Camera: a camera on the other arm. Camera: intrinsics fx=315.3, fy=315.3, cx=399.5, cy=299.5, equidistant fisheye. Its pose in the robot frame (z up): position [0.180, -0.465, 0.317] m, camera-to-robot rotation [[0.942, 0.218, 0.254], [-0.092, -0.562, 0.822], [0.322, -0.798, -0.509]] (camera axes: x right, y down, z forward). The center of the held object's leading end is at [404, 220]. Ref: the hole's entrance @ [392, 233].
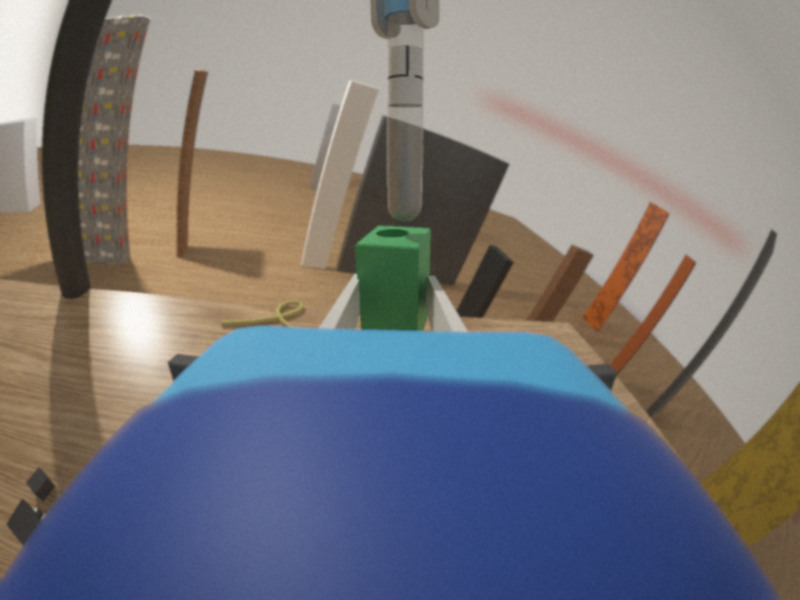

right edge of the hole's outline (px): [409, 232]
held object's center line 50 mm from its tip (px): [405, 113]
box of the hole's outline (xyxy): [375, 228, 409, 237]
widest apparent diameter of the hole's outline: 34 px
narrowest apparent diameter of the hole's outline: 9 px
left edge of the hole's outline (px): [375, 233]
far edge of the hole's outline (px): [393, 228]
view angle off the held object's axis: 76 degrees
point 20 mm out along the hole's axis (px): [392, 191]
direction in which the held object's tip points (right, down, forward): [0.00, 0.88, 0.47]
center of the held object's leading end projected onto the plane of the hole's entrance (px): [404, 233]
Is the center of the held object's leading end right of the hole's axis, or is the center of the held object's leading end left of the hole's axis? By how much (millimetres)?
right, 5.6 mm
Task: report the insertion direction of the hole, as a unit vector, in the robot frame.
[0.32, -0.12, -0.94]
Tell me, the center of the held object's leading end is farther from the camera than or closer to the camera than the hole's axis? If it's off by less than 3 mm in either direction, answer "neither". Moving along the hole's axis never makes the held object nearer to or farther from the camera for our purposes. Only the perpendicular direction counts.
neither
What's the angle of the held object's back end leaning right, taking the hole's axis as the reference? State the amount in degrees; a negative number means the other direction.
1
